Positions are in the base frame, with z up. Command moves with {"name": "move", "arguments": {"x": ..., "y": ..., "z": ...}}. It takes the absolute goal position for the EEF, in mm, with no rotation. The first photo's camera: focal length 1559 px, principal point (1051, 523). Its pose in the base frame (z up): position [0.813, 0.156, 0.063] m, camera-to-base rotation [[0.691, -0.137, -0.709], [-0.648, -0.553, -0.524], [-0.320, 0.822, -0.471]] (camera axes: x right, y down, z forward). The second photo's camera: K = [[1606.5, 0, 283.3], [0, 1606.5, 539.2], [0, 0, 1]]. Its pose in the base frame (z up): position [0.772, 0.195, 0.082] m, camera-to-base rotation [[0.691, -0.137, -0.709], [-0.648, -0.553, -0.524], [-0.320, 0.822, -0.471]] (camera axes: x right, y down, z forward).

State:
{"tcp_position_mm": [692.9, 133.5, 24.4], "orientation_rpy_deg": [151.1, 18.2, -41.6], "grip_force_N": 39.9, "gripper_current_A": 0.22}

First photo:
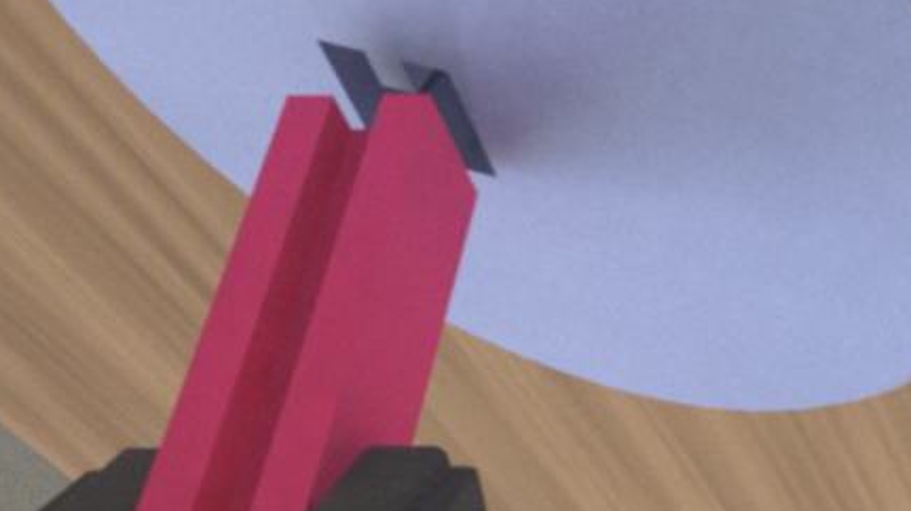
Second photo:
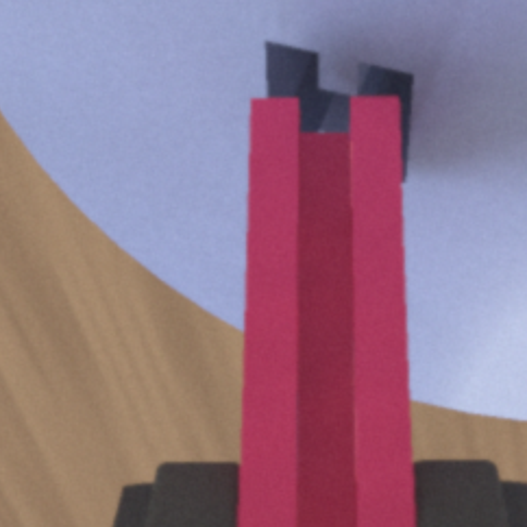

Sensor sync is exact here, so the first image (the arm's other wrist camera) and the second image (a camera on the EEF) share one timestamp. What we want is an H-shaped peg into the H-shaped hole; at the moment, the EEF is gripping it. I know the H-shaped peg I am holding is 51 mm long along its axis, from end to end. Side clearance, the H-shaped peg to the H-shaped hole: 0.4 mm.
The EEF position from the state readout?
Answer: [692.9, 133.5, 24.4]
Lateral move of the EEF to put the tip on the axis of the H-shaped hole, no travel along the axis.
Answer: {"name": "move", "arguments": {"x": 692.9, "y": 133.5, "z": 24.4}}
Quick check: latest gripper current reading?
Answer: 0.22 A
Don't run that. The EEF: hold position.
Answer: {"name": "move", "arguments": {"x": 692.9, "y": 133.5, "z": 24.4}}
